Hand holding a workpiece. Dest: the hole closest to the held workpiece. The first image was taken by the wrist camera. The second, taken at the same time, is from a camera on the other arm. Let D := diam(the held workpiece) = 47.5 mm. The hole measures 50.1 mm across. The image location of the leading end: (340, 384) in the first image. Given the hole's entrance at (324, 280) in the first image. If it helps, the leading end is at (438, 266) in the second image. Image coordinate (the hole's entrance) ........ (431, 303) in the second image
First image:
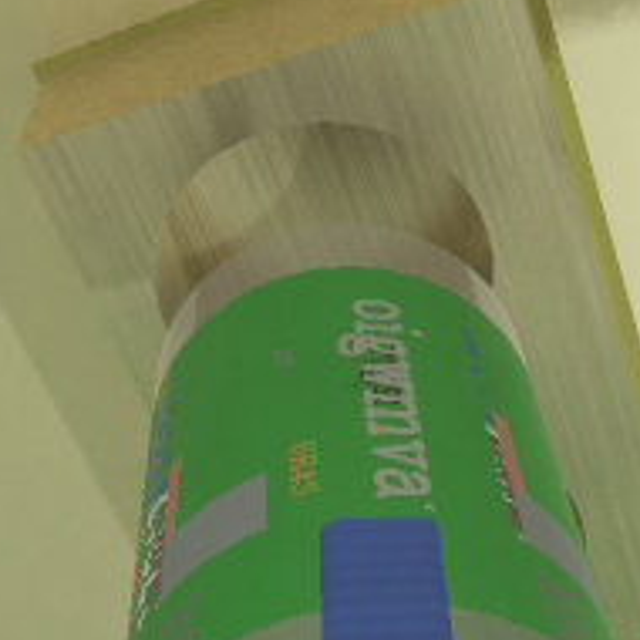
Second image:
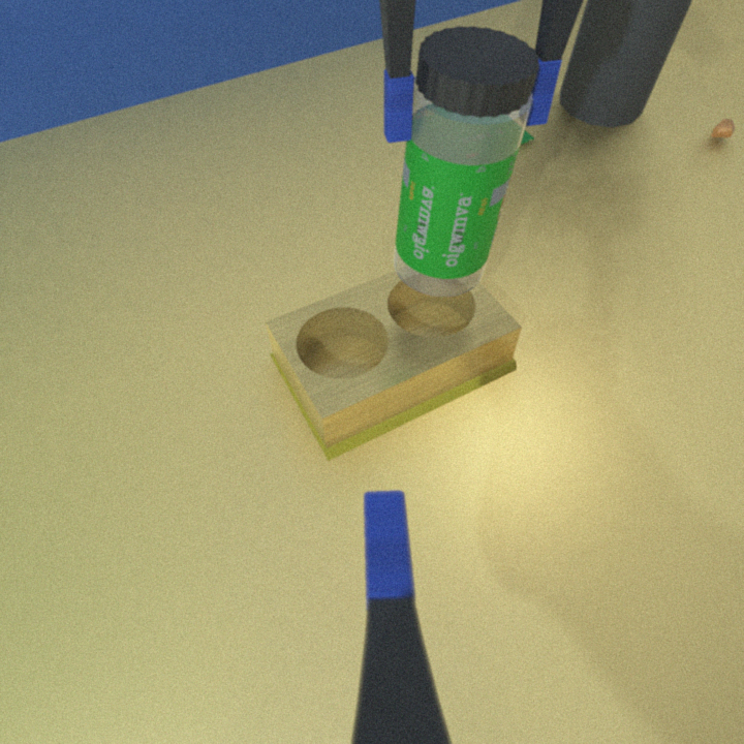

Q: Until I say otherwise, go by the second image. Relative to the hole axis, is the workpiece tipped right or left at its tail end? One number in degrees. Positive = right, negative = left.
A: +4
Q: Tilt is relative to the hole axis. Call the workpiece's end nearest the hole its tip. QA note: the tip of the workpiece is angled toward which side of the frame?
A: Left
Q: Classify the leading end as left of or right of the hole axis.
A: right
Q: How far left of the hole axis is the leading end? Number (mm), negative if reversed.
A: -1.6
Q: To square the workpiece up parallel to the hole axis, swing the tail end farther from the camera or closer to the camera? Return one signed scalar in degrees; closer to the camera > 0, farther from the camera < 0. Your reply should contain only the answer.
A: 0
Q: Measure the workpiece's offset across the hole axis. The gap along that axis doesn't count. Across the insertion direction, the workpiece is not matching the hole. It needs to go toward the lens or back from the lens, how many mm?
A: Back from the lens, 1.2 mm.
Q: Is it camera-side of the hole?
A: Yes.
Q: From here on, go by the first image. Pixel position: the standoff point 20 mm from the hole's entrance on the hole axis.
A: (326, 351)
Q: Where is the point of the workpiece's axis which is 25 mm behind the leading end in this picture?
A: (350, 489)
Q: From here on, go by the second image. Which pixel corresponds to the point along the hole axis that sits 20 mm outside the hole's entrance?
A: (433, 278)
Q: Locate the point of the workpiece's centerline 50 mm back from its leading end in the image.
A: (453, 185)
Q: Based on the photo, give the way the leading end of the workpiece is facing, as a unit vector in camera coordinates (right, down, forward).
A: [-0.05, 0.59, 0.81]
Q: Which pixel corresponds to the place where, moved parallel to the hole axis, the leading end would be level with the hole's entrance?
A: (433, 305)
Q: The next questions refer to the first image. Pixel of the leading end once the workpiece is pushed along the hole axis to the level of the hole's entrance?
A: (335, 273)
